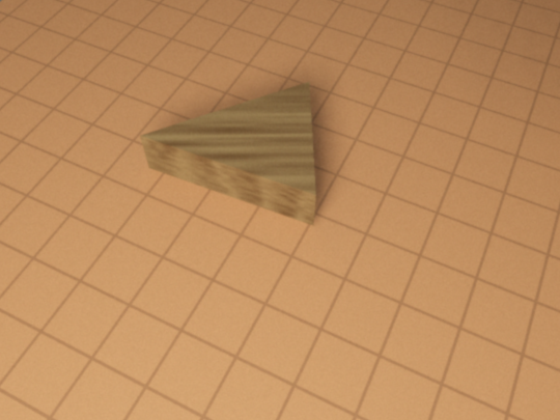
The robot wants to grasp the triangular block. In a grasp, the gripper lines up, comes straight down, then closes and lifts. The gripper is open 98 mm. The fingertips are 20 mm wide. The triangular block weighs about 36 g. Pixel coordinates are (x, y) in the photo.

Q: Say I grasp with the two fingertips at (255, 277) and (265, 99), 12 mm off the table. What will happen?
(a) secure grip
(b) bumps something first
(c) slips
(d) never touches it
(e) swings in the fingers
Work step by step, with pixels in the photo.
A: Way in: clear.
The fingers overlap it by 11 mm from their tips.
Width at the pads: 56 mm
Once gripped, the pads press on it about 25° from head-on.
Weight: about 36 g
Center of mass: (255, 151), 4 mm horizontally from the middle of where it's gripped
The pads can hold that.
Answer: a
